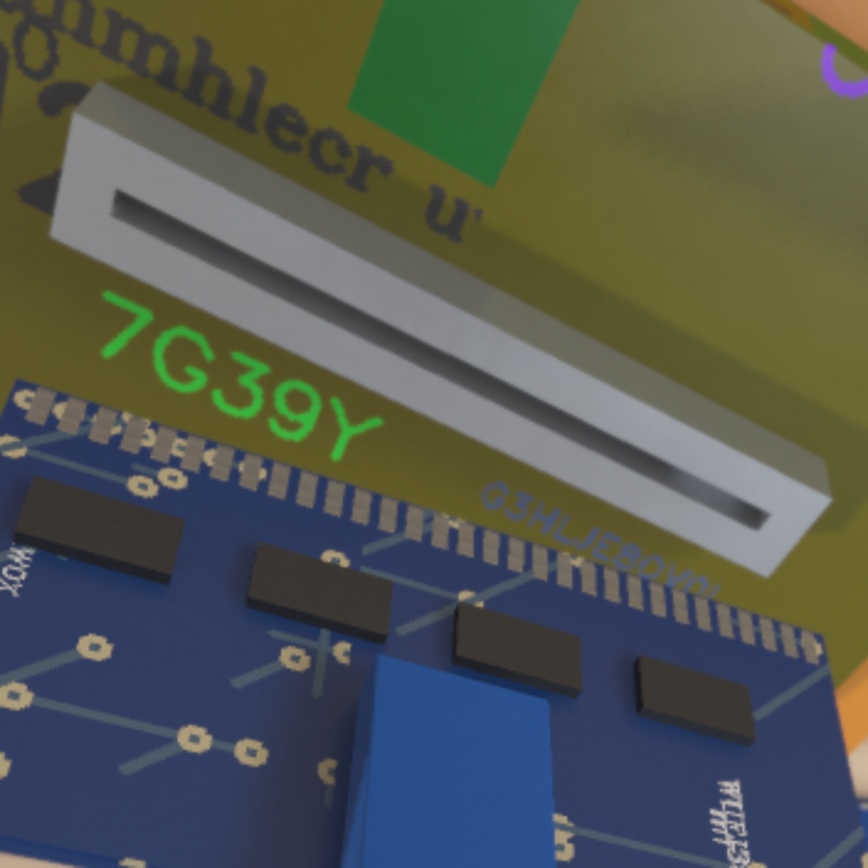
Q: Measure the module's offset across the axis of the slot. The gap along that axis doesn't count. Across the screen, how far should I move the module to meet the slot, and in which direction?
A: 1 mm to the left

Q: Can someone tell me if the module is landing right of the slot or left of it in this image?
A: It's landing right of it.

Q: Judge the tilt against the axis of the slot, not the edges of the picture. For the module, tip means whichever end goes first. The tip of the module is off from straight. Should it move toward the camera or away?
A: away

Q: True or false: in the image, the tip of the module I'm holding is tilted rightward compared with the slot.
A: False

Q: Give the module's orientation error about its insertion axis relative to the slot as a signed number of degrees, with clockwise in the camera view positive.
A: -5°

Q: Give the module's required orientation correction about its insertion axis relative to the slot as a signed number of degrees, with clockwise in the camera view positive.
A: 5°

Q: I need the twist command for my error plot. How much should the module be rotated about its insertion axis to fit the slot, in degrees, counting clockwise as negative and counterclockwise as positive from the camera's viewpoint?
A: -5°

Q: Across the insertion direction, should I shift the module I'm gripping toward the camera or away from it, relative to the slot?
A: I should shift it away from the camera.
